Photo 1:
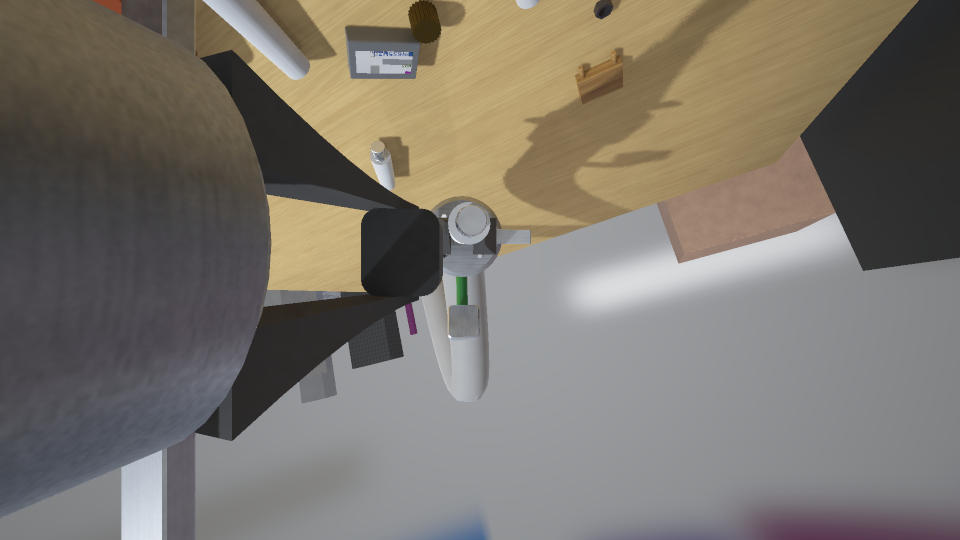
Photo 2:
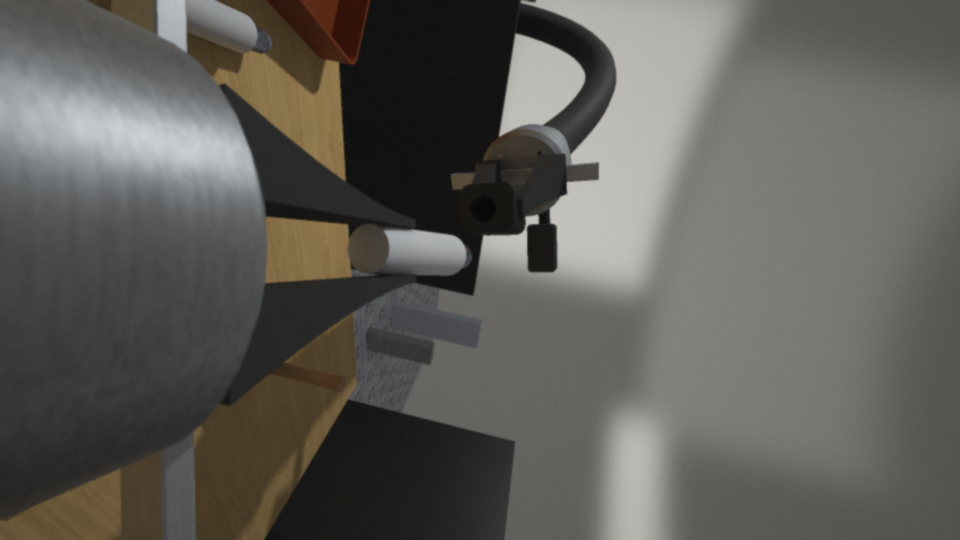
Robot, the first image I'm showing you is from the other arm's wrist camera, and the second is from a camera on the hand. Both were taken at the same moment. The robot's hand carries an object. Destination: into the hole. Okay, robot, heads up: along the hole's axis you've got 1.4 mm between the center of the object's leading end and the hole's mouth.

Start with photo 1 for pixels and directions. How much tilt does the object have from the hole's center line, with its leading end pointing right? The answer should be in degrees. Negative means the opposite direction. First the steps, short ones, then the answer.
Leading end at (472, 220)
50 mm back along its center line: (466, 226)
If it were straight, that would be at (468, 228)
The difference has a component of 2.8 px left
At about 1.57 px/mm, that's 2.8 / 1.57 = 1.8 mm
Its back end leans asin(1.8 / 50) = 2° that way, so its leading end points right
So: 2
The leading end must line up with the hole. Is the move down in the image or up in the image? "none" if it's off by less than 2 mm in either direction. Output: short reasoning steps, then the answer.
Leading end at (472, 220), hole at (412, 249)
Gap along the axis ≈ 1.4 mm
Pushed straight in, it lands at (472, 220)
Its miss has a component of 29.7 px up in the image
Scale that way ≈ 2.02 px/mm
Offset = 29.7 / 2.02 = 14.7 mm
So: down
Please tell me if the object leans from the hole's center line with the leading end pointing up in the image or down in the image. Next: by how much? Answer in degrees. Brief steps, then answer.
Leading end at (472, 220)
50 mm back along its center line: (466, 226)
If it were straight, that would be at (468, 228)
The difference has a component of 1.7 px up in the image
At about 1.57 px/mm, that's 1.7 / 1.57 = 1.1 mm
Its back end leans asin(1.1 / 50) = 1° that way, so its leading end points down in the image
So: down, 1°
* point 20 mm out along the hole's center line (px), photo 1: (416, 250)
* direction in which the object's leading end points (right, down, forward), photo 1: [0.11, 0.02, -0.99]
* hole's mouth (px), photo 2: (483, 208)
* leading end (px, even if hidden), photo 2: (460, 256)
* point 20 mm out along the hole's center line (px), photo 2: (471, 204)
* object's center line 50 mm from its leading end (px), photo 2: (421, 253)
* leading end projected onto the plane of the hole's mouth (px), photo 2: (461, 256)
